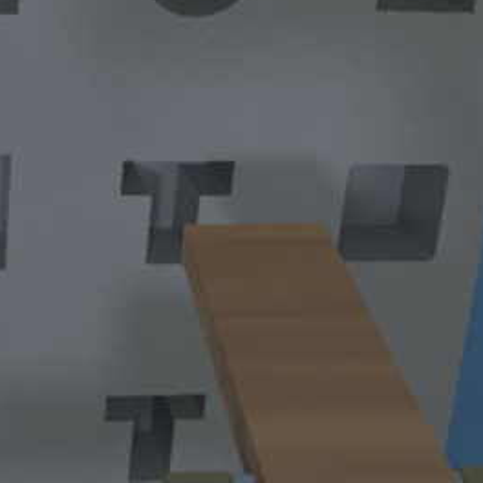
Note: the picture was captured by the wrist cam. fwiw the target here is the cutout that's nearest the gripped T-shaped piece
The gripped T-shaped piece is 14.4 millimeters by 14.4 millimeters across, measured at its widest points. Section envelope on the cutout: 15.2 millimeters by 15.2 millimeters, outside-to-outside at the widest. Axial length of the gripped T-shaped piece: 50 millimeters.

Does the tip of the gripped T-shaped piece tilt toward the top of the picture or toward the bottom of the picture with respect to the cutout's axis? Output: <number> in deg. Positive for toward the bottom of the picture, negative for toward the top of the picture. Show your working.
Tip at [245, 278]
20 mm back along its center line: [301, 428]
If it were straight, that would be at [320, 392]
The difference has a component of 38.8 px toward the bottom of the picture
At about 9.95 px/mm, that's 38.8 / 9.95 = 3.9 mm
Its tail end leans asin(3.9 / 20) = 11° that way, so its tip points toward the top of the picture
Answer: -11
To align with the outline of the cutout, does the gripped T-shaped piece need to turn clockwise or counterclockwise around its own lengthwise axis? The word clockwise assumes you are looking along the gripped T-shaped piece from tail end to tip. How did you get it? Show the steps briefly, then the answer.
Across its tip, its midline runs from [178, 279] to [312, 277]
Matched to the cutout, that would run from [178, 277] to [312, 280]
So it's rolled about 3° counterclockwise
Answer: Clockwise
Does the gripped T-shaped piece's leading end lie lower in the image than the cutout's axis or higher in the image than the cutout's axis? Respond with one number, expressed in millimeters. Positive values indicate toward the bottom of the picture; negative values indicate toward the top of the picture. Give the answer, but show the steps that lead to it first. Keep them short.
Tip at [245, 278], cutout at [174, 213]
Gap along the axis ≈ 28.0 mm
Pushed straight in, it lands at [177, 175]
Its miss has a component of 38.2 px toward the top of the picture
Scale that way ≈ 6.91 px/mm
Offset = 38.2 / 6.91 = 5.5 mm
Answer: -5.5
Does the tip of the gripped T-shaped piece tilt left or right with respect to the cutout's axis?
Right
